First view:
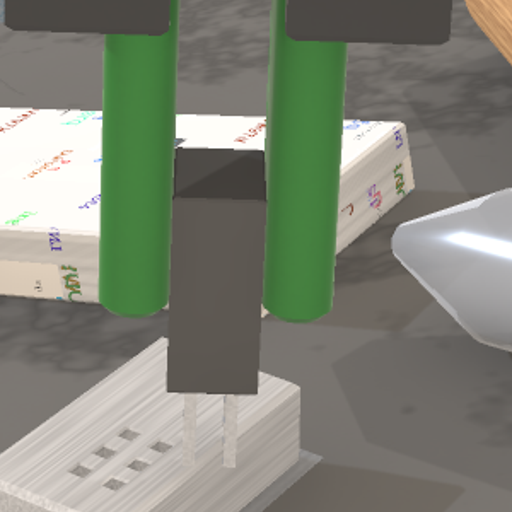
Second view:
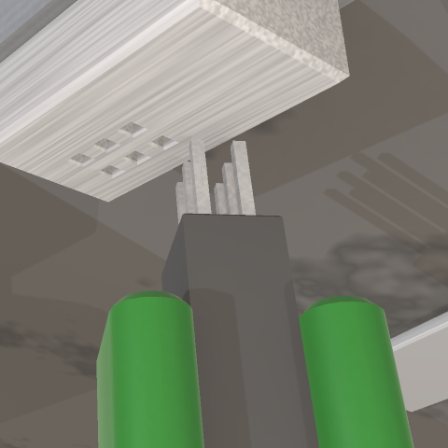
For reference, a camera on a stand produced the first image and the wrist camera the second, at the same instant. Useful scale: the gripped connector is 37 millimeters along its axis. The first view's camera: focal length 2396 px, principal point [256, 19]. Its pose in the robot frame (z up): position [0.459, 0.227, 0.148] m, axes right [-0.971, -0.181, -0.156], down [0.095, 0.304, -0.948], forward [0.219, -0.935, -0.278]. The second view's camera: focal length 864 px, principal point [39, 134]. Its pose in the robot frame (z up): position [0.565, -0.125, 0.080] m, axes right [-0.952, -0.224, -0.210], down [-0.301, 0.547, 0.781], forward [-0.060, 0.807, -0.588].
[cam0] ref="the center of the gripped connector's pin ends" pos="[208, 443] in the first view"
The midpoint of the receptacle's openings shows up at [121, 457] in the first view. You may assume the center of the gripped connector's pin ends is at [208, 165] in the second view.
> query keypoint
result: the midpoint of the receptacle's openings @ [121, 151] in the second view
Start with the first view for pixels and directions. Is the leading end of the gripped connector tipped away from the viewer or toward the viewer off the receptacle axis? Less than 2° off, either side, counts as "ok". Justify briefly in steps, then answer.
Leading end at [208, 443]
30 mm back along its center line: [217, 226]
If it were straight, that would be at [210, 232]
The difference has a component of 6.8 px away from the viewer
At about 3.83 px/mm, that's 6.8 / 3.83 = 1.8 mm
Its back end leans asin(1.8 / 30) = 3° that way, so its leading end points toward the viewer
Answer: toward
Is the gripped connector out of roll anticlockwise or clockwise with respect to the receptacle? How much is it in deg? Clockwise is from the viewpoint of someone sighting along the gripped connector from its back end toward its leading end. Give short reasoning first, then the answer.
Across its leading end, its midline runs from [182, 442] to [234, 444]
Matched to the receptacle, that would run from [187, 435] to [230, 451]
So it's rolled about 34° anticlockwise
Answer: 34° anticlockwise
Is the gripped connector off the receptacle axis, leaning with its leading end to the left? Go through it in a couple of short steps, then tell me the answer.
Leading end at [208, 443]
30 mm back along its center line: [217, 226]
If it were straight, that would be at [210, 232]
The difference has a component of 7.8 px to the right
At about 8.19 px/mm, that's 7.8 / 8.19 = 1.0 mm
Its back end leans asin(1.0 / 30) = 2° that way, so its leading end points to the left
Answer: yes
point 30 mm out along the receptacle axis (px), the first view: [119, 247]
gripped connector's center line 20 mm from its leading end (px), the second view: [225, 315]
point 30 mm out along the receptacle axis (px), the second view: [121, 389]
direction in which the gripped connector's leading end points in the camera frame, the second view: [0.02, -0.83, 0.55]
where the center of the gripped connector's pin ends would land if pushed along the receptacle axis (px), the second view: [208, 153]
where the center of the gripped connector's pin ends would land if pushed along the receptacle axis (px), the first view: [208, 454]
